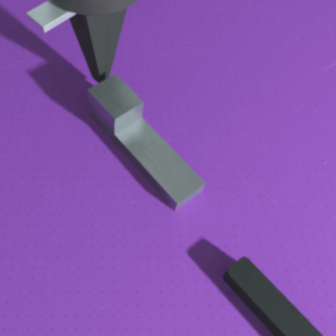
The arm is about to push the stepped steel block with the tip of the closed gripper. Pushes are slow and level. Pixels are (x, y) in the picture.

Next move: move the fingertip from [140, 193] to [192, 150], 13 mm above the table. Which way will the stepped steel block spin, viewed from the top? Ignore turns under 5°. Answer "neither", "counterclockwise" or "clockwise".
counterclockwise
